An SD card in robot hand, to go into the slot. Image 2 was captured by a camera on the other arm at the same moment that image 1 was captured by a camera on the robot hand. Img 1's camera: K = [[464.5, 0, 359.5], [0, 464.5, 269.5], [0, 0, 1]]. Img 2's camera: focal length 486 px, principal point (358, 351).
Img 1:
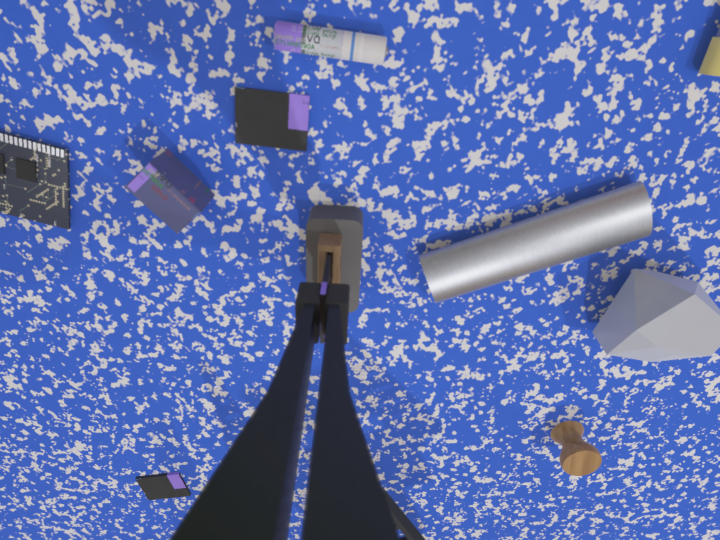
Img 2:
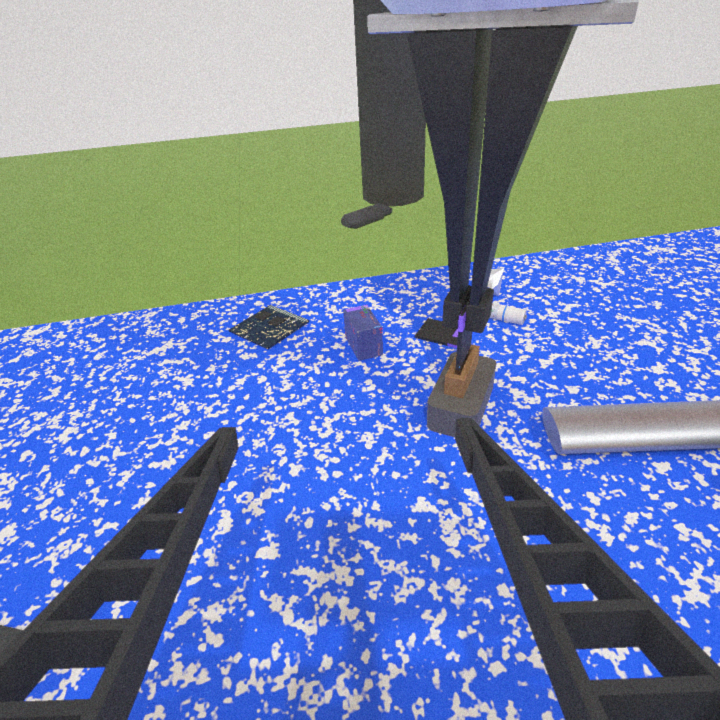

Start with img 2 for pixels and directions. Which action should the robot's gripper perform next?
It's lined up and straight, so push it straight in.
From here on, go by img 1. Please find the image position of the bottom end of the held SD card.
(328, 278)
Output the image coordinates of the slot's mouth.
(328, 276)
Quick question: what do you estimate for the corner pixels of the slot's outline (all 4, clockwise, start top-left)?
(325, 252), (332, 252), (331, 299), (324, 299)
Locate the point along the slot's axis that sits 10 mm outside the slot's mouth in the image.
(327, 288)
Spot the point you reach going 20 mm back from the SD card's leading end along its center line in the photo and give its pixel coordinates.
(324, 302)
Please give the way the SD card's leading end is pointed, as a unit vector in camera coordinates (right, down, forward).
[0.01, -0.49, 0.87]
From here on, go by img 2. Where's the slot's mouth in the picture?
(463, 360)
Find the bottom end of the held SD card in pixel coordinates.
(463, 357)
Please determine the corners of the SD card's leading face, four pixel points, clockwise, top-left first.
(467, 344), (471, 345), (459, 370), (455, 369)
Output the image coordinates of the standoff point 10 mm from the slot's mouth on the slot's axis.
(464, 344)
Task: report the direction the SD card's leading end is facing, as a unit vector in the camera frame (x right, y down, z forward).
[0.06, 0.81, 0.58]
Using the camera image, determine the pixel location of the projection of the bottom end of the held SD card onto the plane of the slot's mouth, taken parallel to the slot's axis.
(463, 359)
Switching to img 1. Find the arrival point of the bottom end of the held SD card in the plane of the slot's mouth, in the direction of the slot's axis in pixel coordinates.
(328, 276)
